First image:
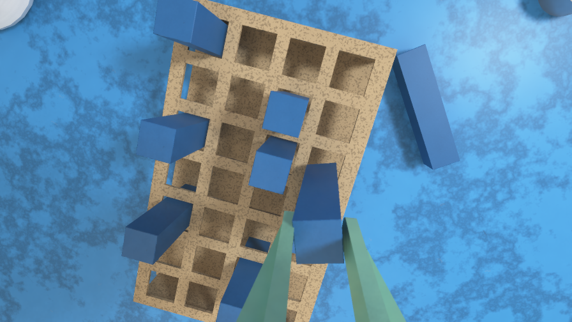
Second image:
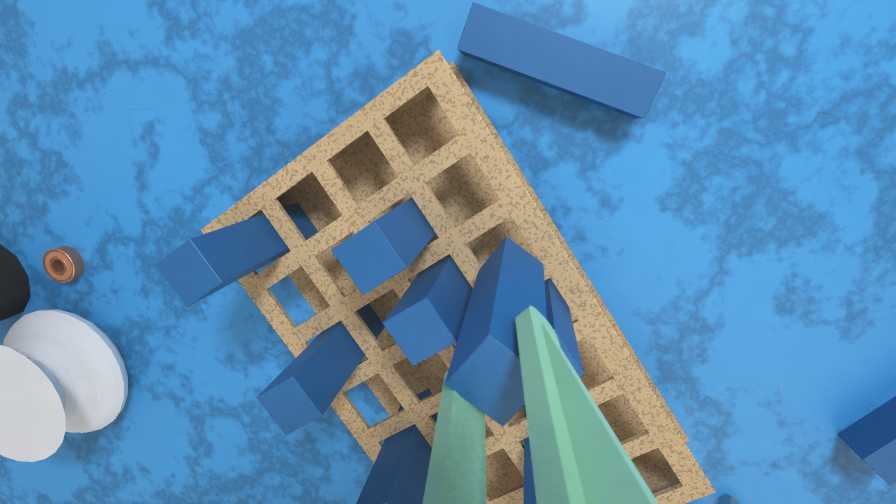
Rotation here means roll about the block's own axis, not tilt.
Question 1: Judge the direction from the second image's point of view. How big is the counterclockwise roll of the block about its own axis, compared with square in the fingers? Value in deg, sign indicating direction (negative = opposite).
11
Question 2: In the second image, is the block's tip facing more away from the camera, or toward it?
Away
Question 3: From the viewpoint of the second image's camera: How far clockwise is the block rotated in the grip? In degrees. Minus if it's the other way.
-11
